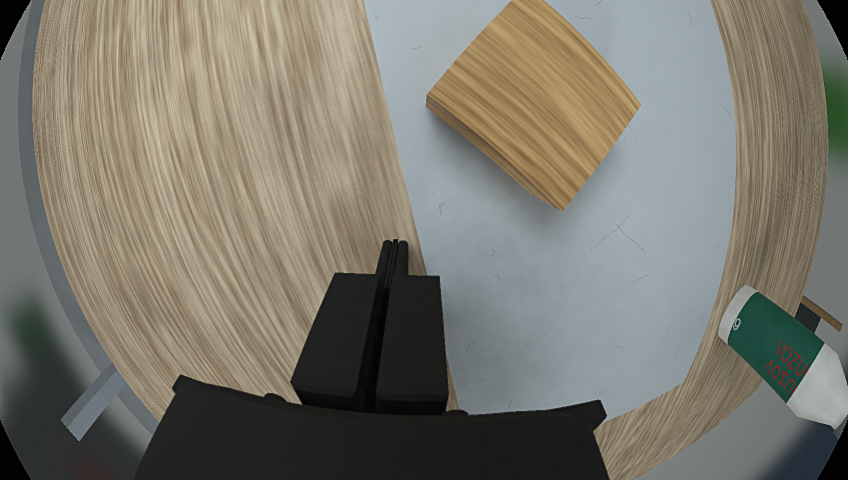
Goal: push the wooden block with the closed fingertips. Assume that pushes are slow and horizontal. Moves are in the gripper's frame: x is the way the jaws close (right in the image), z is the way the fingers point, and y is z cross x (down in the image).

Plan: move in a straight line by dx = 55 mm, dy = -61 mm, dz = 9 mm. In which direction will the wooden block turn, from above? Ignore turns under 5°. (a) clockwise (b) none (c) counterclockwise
c
